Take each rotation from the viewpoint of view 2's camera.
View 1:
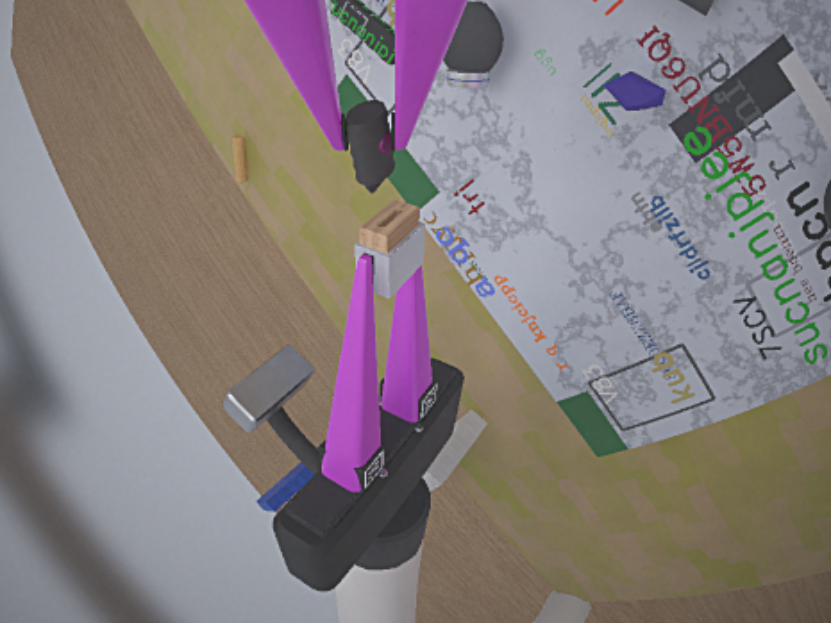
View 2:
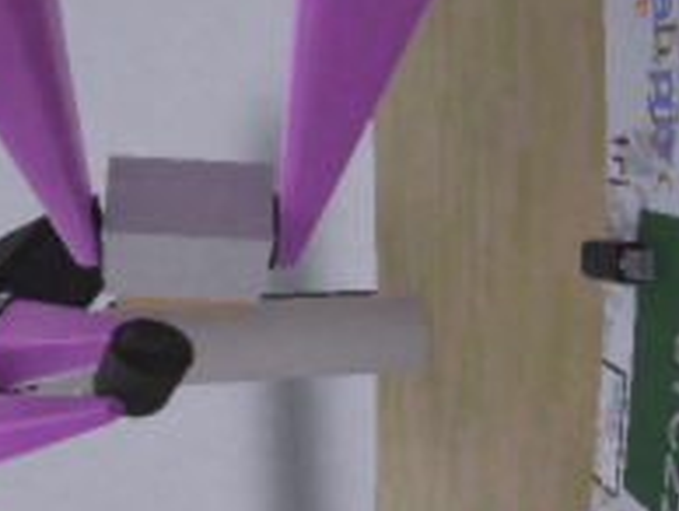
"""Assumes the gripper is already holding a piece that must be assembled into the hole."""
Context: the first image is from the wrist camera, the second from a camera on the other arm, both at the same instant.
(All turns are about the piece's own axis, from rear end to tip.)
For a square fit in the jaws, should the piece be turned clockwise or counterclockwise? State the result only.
Clockwise
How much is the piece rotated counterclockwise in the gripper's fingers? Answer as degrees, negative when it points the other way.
+28
